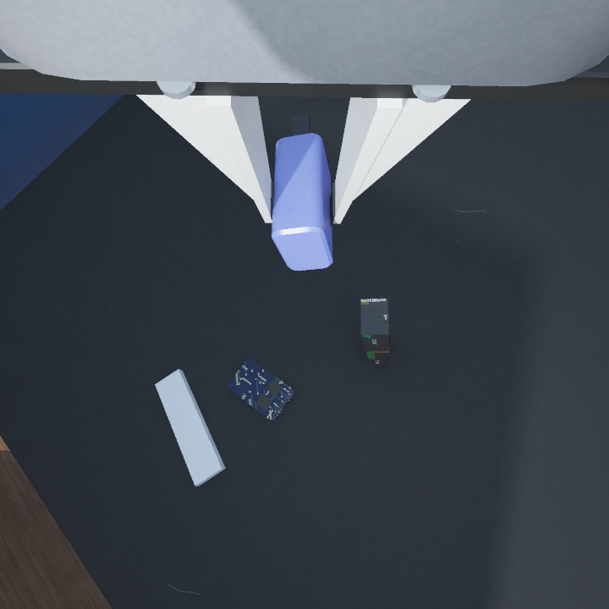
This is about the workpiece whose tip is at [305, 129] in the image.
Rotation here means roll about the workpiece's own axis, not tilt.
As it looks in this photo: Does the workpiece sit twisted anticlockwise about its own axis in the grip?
yes
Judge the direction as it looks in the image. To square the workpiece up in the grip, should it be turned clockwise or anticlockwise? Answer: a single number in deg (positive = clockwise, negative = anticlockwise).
+13
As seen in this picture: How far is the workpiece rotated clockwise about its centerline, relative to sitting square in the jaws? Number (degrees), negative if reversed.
-13
